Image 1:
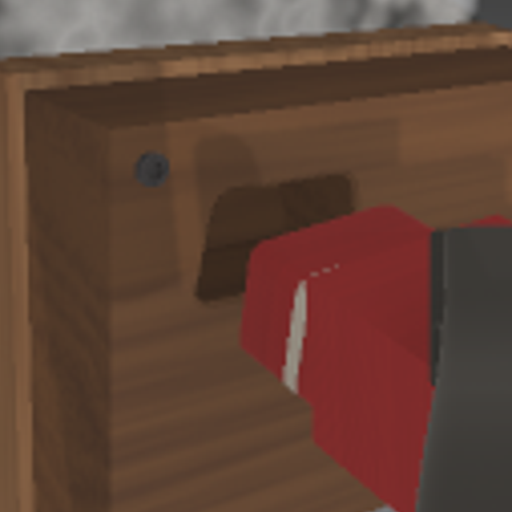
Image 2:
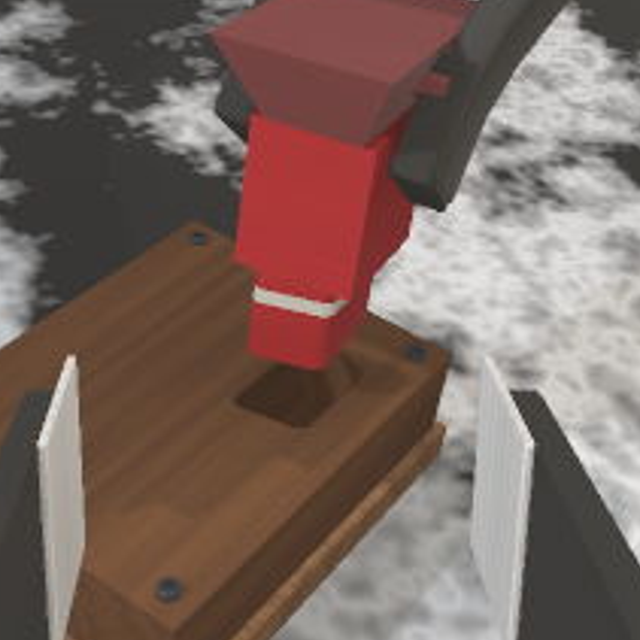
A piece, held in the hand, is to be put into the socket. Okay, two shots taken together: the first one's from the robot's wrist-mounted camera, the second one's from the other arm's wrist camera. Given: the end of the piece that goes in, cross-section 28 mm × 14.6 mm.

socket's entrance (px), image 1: (286, 236)
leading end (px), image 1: (325, 270)
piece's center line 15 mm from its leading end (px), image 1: (390, 315)
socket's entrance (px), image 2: (304, 380)
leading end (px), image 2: (310, 333)
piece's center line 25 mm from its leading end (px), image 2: (328, 217)
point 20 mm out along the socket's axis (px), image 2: (318, 300)
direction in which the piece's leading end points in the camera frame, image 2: [-0.11, 0.85, 0.52]
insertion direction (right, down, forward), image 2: [-0.09, 0.78, 0.62]
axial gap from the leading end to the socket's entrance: 0.0103 m
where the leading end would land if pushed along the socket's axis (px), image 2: (303, 373)
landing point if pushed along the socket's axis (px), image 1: (277, 247)
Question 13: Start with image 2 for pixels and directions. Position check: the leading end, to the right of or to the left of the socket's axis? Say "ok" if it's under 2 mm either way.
ok
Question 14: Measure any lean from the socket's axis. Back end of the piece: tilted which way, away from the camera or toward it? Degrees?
Away from the camera, 7°
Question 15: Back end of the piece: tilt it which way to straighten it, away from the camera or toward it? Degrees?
Toward the camera, 7°
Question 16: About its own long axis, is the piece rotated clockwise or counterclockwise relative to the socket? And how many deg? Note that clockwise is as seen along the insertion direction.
9° counterclockwise
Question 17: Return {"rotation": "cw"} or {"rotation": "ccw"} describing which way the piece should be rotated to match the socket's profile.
{"rotation": "cw"}
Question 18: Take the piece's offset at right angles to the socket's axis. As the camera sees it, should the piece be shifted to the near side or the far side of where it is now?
the near side
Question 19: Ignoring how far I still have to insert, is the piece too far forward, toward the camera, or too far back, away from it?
It's too far back.
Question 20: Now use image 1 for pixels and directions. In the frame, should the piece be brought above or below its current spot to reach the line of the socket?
Above
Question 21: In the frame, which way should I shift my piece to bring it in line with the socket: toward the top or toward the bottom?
top
